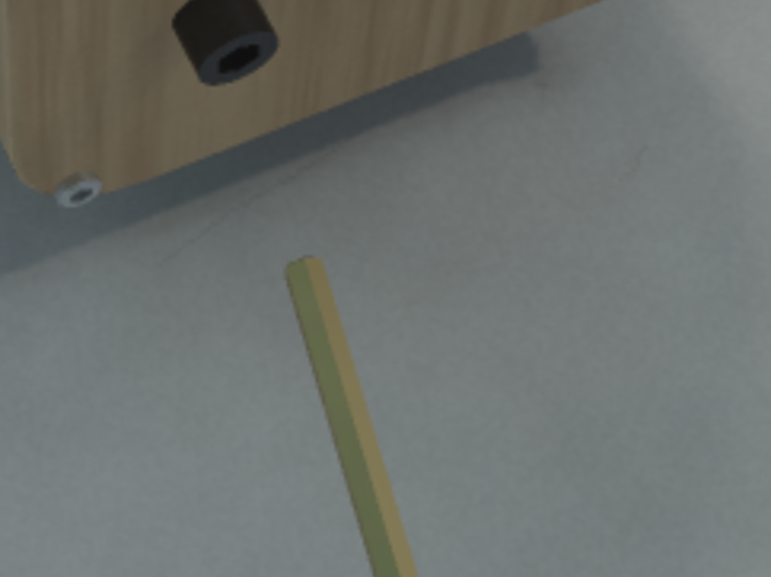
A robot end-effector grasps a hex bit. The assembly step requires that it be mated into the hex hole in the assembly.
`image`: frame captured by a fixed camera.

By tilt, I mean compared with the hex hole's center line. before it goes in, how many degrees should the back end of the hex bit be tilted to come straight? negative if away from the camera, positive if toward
-3°

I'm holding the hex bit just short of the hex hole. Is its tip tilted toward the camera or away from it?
Away from the camera.

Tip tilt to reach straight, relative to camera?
3° toward the camera.

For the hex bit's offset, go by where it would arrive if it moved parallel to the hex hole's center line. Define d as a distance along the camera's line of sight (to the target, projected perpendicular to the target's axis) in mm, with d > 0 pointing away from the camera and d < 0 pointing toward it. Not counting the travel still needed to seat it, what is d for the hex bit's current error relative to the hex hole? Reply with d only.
3.0

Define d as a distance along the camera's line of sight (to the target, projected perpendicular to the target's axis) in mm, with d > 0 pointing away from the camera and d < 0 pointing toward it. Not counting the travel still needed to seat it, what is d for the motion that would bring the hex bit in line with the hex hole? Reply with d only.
-3.0

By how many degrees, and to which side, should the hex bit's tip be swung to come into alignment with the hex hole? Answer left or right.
10 degrees, left

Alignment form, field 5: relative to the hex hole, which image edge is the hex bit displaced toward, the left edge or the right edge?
Left edge

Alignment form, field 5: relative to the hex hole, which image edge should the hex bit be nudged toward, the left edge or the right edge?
Right edge
